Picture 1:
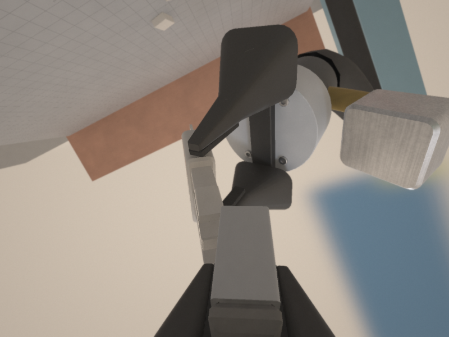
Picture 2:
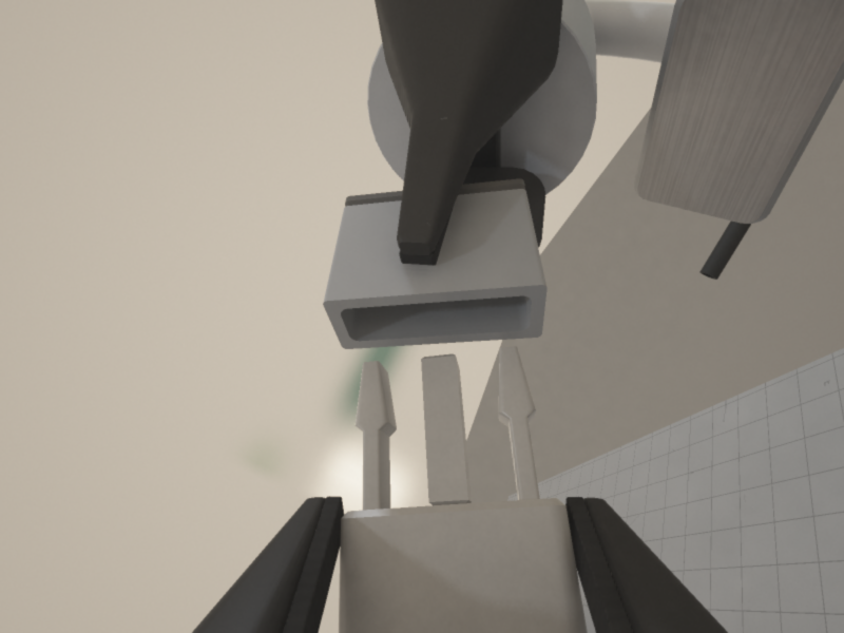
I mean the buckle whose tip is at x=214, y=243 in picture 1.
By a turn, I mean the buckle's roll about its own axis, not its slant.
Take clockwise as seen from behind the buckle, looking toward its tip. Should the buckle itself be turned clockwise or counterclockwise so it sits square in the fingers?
clockwise
